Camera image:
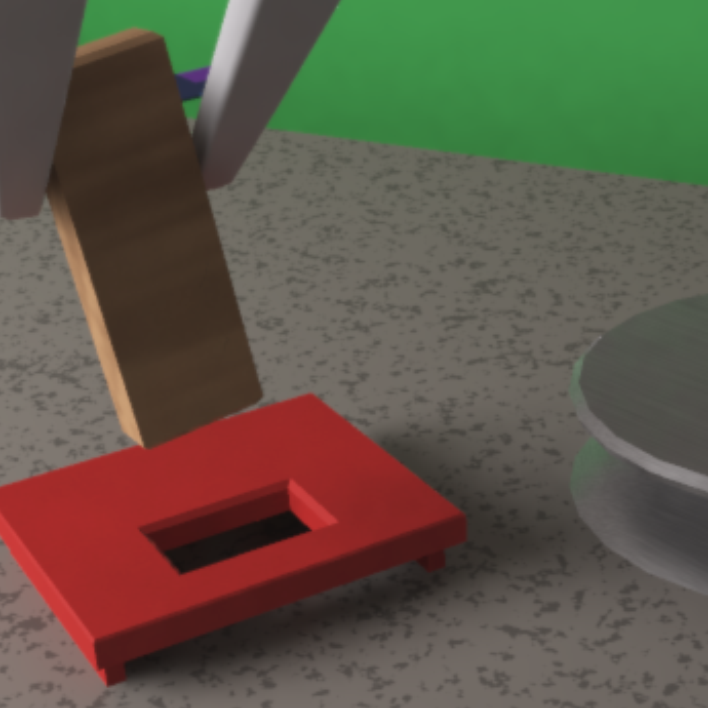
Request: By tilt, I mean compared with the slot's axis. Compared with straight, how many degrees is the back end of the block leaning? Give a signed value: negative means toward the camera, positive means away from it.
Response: +4°
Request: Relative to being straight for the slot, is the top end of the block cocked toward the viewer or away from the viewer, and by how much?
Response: Away from the viewer, 4°
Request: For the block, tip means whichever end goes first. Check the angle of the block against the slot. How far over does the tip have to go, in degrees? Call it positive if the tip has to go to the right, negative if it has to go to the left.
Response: -9°
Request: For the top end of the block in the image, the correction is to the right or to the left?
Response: right
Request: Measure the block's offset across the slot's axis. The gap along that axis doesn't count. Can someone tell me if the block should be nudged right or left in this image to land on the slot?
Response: It should be nudged right.
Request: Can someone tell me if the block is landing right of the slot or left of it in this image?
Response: It's landing left of it.
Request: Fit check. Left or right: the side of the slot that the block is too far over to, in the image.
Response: Left
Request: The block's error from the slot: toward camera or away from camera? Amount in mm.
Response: Toward camera, 4 mm.
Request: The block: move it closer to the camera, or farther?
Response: Farther
